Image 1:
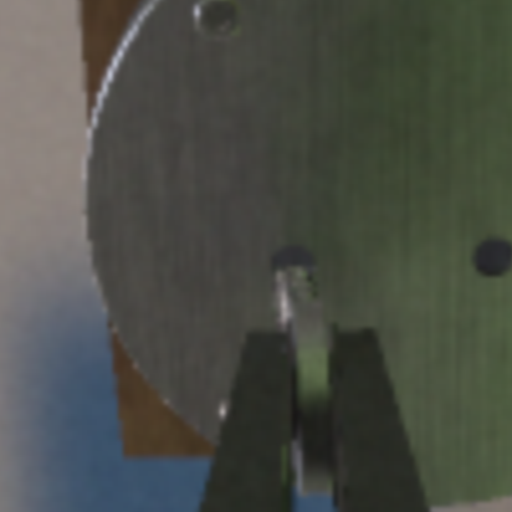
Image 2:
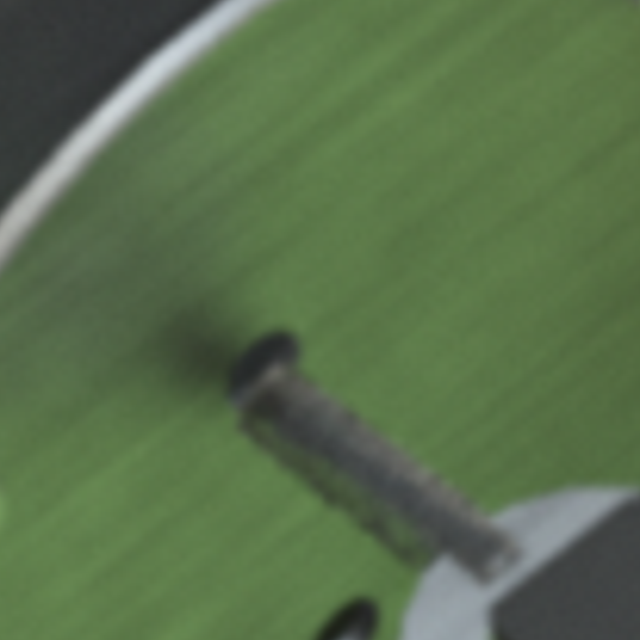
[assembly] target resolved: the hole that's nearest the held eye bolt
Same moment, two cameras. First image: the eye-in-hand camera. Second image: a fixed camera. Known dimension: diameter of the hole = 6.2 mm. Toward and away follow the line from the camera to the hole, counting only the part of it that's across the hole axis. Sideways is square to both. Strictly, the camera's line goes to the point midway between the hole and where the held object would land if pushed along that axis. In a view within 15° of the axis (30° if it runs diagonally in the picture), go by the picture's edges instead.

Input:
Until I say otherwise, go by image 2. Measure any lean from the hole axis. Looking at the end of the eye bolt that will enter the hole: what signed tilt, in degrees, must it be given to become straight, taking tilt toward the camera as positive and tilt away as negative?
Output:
-3°
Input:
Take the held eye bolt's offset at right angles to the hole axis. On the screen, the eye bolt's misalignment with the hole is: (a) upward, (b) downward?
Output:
(b) downward
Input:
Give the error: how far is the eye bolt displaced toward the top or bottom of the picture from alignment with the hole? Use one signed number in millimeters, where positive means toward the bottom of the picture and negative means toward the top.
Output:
+1.4 mm
